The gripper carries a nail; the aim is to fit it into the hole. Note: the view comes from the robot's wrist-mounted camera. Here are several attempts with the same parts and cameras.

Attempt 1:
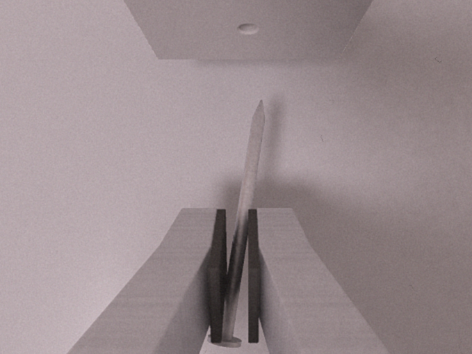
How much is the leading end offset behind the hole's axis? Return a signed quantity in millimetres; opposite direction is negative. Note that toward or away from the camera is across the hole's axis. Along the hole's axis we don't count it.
21
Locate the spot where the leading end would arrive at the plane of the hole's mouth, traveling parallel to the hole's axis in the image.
(261, 66)
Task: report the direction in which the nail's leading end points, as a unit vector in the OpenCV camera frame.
[0.15, -0.95, 0.29]

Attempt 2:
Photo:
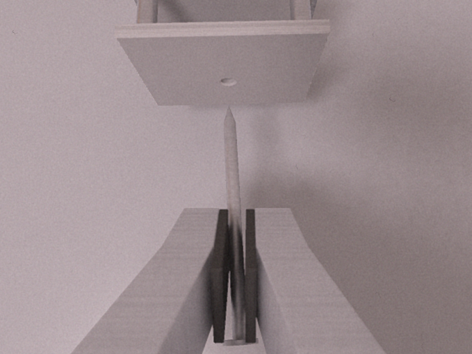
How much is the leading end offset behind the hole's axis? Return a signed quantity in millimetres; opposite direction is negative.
3
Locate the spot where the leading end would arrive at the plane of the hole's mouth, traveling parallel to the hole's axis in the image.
(228, 86)
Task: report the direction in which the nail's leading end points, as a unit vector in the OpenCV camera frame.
[-0.07, -0.90, 0.43]

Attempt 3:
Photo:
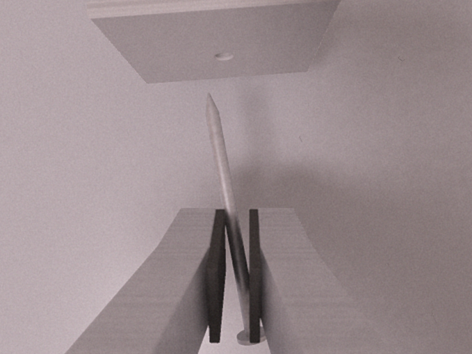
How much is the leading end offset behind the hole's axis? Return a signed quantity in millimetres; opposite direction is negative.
1
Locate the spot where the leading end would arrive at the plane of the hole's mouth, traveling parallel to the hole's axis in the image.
(206, 59)
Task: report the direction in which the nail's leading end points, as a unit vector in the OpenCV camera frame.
[-0.19, -0.98, 0.08]

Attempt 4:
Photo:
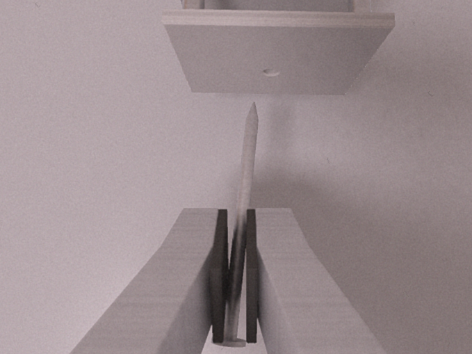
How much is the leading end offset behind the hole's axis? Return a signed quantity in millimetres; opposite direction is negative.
5
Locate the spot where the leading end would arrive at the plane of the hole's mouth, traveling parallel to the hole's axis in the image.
(254, 79)
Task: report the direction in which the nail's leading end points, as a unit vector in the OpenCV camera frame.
[0.10, -0.93, 0.35]
